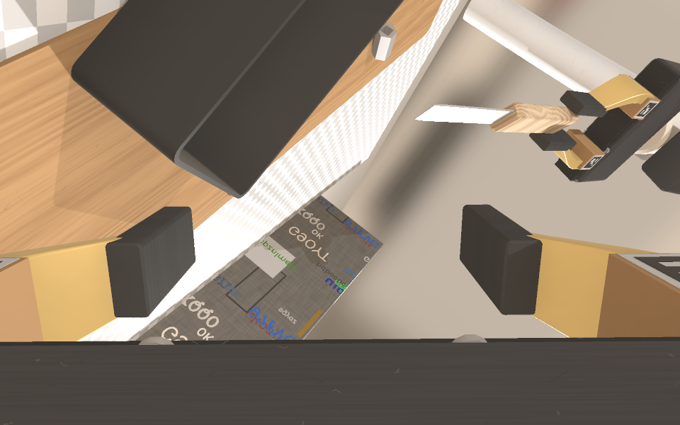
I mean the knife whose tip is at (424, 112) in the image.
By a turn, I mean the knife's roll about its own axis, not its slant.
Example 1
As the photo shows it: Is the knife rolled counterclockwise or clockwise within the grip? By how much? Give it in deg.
23.8° clockwise
